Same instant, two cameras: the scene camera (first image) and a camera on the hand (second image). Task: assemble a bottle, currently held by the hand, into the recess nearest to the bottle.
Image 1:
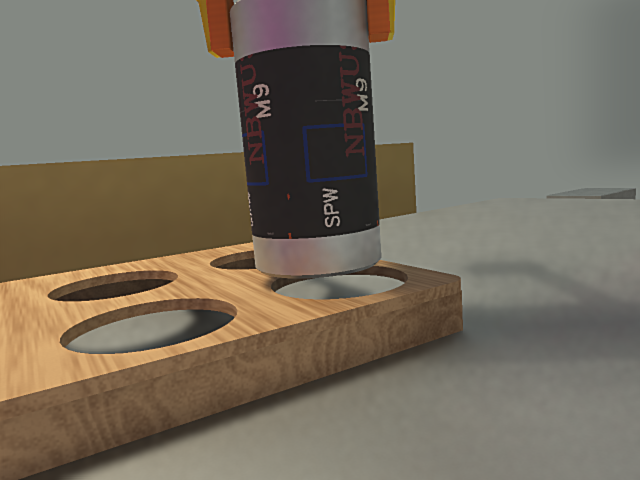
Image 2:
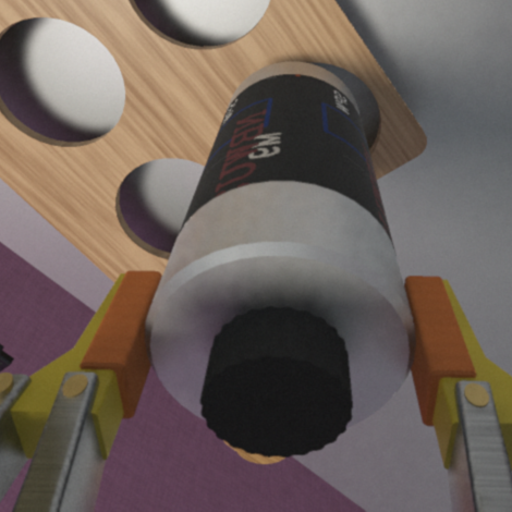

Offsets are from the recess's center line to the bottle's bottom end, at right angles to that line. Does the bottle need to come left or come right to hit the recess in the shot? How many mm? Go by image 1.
Right, 10 mm

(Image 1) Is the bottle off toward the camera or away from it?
away
